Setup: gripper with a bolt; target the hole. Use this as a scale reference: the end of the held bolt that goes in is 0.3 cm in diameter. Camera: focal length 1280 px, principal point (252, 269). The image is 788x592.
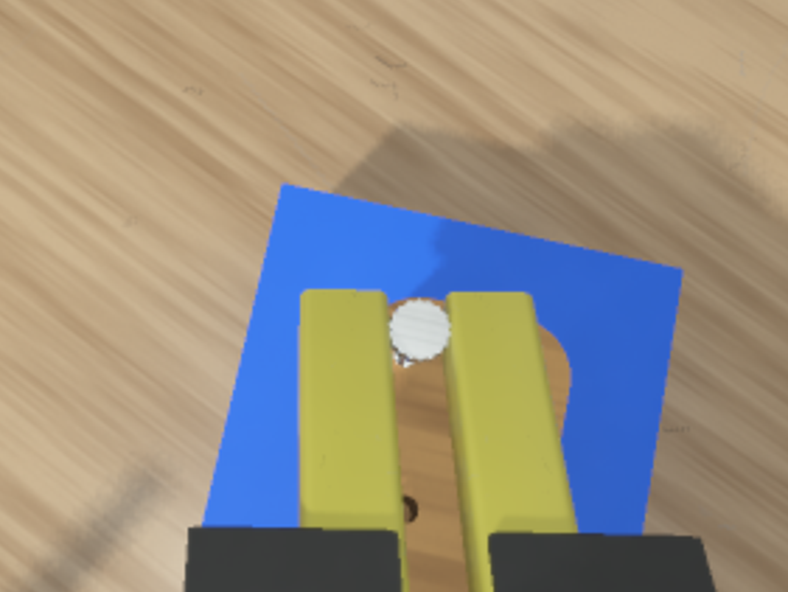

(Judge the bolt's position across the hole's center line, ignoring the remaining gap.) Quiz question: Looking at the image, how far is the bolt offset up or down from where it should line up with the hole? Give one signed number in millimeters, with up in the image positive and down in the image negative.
+19.1 mm
